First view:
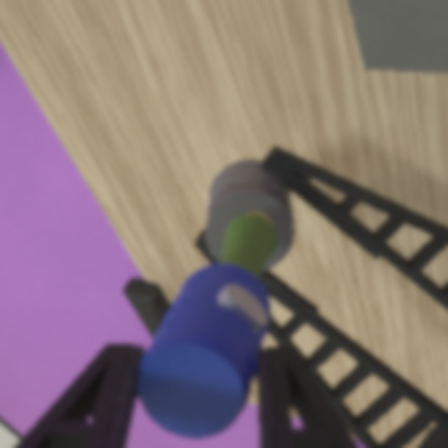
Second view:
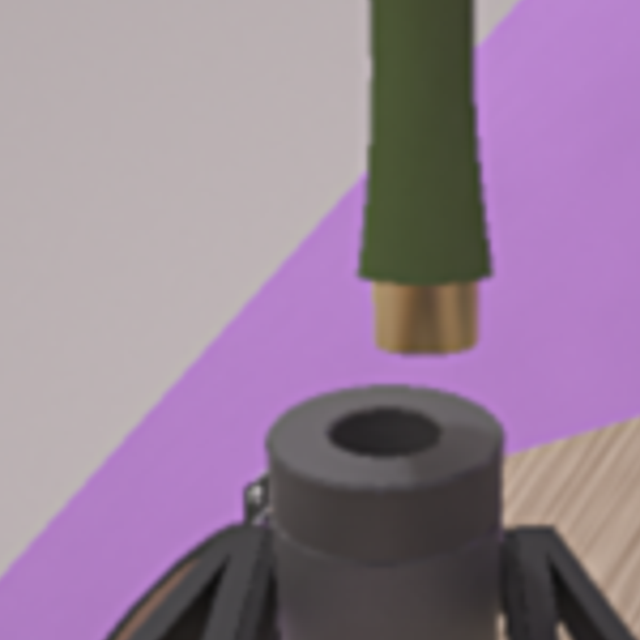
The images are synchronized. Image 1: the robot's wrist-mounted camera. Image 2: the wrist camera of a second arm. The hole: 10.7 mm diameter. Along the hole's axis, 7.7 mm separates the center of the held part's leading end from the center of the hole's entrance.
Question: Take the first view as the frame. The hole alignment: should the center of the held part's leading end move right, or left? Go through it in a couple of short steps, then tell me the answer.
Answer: Tip at [254, 231], hole at [250, 233]
Gap along the axis ≈ 7.7 mm
Pushed straight in, it lands at [254, 218]
Its miss has a component of 4.2 px right
Scale that way ≈ 4.02 px/mm
Offset = 4.2 / 4.02 = 1.0 mm
Answer: Left
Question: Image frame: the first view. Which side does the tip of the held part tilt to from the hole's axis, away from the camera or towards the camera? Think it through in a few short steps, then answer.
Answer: Tip at [254, 231]
50 mm back along its center line: [220, 316]
If it were straight, that would be at [258, 342]
The difference has a component of 25.3 px towards the camera
At about 4.64 px/mm, that's 25.3 / 4.64 = 5.5 mm
Its rear end leans asin(5.5 / 50) = 6° that way, so its tip points away from the camera
Answer: Away
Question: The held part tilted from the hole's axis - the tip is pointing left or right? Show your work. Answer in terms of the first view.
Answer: Tip at [254, 231]
50 mm back along its center line: [220, 316]
If it were straight, that would be at [258, 342]
The difference has a component of 37.0 px left
At about 5.44 px/mm, that's 37.0 / 5.44 = 6.8 mm
Its rear end leans asin(6.8 / 50) = 8° that way, so its tip points right
Answer: Right
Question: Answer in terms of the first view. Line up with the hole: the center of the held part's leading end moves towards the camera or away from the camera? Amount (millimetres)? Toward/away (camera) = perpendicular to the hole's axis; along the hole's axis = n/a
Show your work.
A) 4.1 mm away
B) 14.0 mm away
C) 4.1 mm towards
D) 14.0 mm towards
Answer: The first view: tip at [254, 231], hole at [250, 233]
The second view: tip at [426, 345], hole at [385, 430]
Let g be the gap along the axis, d the offset away from the first view's camera, and s the offset to the right in the first view
s ≈ 1.1 mm
In the first view it looks -0.6 mm out along the axis: 0.41 g + 0.91 d - 0.01 s = -0.6
In the second view it looks 7.7 mm out along the axis: 0.9 g - 0.27 d - 0.34 s = 7.7
Solving: g = 7.7 mm, d = -4.1 mm
Answer: A
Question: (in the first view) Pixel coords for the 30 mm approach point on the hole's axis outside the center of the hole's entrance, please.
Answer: [251, 291]
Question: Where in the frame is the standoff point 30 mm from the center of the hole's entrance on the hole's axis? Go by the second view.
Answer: [376, 97]
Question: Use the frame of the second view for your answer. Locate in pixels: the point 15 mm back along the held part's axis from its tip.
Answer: [424, 176]
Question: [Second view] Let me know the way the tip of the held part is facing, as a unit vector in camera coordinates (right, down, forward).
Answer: [0.00, 0.94, 0.34]
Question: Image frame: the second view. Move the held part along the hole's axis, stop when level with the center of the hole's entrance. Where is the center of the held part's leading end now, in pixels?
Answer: [427, 421]
